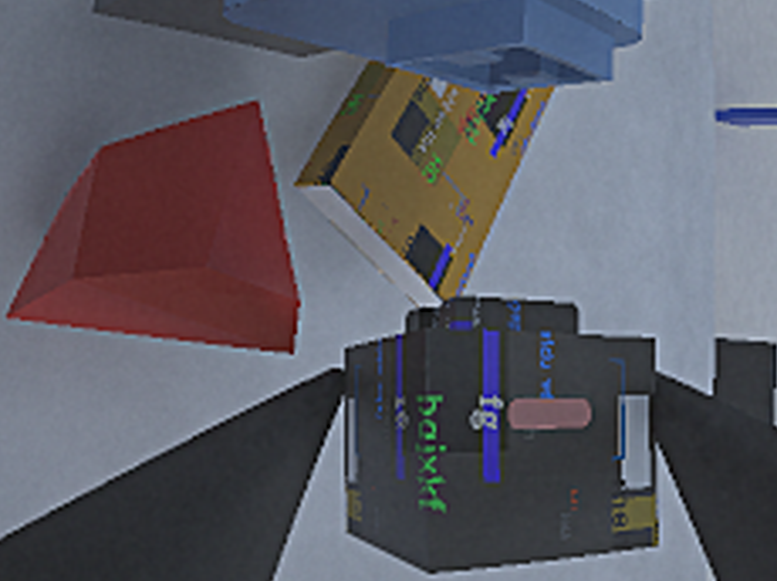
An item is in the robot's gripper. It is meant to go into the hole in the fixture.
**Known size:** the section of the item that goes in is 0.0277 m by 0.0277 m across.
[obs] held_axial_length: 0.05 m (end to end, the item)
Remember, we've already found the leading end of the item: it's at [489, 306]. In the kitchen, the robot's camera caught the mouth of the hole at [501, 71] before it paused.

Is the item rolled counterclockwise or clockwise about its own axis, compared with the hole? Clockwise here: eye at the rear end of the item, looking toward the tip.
Counterclockwise

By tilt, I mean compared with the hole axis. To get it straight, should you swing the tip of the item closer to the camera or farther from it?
closer

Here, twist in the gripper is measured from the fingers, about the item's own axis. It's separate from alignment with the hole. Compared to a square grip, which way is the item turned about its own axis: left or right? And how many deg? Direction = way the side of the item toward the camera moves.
Right, 26°

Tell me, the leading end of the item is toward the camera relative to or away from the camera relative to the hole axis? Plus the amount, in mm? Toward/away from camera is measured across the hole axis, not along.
Hard to tell from this view: probably between 1.0 mm toward and 13.0 mm away. A closer look or another angle would help.

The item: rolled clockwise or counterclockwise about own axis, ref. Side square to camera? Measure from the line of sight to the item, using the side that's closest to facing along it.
Clockwise
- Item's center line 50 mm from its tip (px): [492, 541]
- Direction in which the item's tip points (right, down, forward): [-0.01, -1.00, 0.10]
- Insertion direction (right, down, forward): [0.03, -1.00, -0.09]
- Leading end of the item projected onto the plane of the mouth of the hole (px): [497, 73]
